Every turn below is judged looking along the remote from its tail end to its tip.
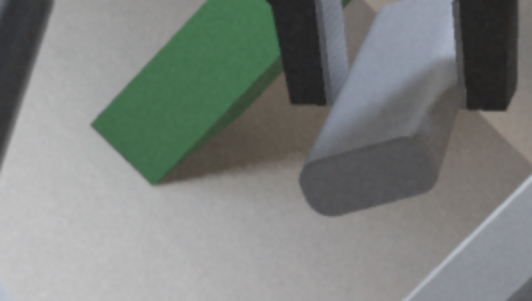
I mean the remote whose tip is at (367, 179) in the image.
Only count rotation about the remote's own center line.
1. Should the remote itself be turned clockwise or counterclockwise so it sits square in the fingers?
counterclockwise

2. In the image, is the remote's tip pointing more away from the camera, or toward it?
toward
